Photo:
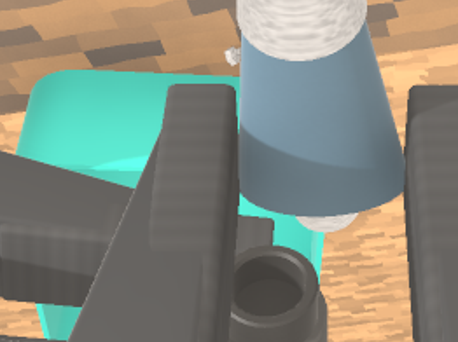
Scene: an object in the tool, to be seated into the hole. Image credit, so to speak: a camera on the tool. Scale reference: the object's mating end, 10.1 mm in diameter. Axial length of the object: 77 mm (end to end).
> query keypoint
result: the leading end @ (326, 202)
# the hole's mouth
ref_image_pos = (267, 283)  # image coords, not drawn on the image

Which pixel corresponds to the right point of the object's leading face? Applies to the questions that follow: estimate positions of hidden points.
(359, 200)
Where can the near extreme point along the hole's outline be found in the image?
(267, 314)
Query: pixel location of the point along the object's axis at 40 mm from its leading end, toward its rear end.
(306, 41)
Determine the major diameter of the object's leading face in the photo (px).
67 px
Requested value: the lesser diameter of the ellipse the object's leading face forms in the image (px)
59 px
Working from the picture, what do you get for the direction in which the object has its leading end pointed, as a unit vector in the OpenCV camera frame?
[0.02, 0.59, 0.80]
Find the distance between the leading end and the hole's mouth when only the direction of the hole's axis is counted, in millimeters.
17.6 mm
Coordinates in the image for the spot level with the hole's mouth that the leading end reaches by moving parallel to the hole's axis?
(326, 277)
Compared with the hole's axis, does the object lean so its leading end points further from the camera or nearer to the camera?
Further
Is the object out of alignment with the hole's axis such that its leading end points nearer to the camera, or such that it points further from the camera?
Further
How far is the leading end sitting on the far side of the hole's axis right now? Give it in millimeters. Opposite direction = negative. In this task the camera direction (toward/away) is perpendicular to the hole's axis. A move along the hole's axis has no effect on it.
0.6
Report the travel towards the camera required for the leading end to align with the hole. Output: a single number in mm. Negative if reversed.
0.6
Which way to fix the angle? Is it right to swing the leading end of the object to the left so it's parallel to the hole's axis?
Yes
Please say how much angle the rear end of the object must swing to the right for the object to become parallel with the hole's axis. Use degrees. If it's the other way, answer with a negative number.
4
